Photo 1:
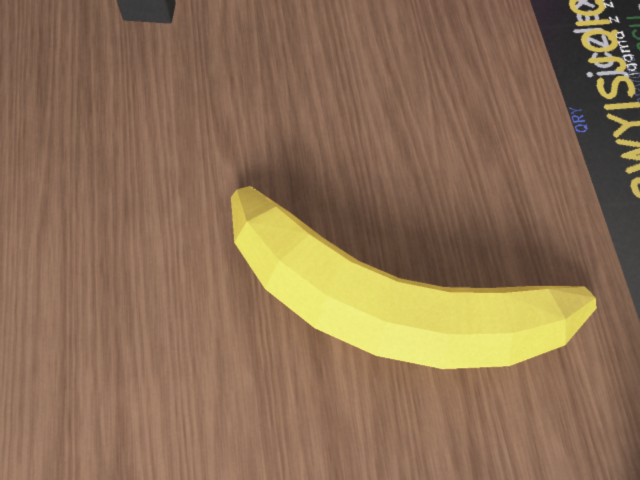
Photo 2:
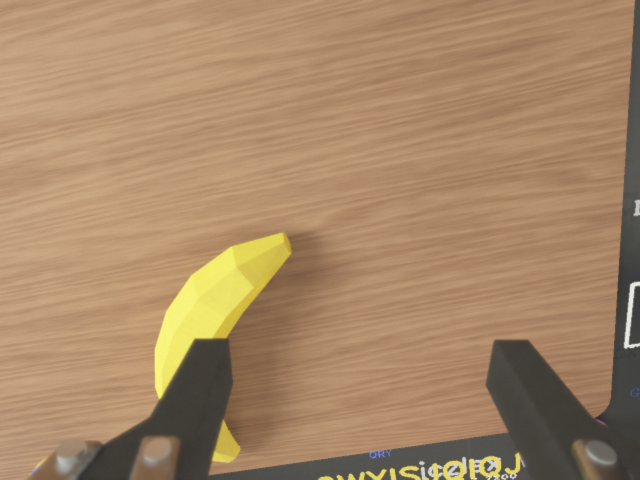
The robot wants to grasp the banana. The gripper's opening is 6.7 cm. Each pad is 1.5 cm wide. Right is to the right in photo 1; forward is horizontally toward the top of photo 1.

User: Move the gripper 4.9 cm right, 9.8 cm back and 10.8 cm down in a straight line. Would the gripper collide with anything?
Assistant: Yes.
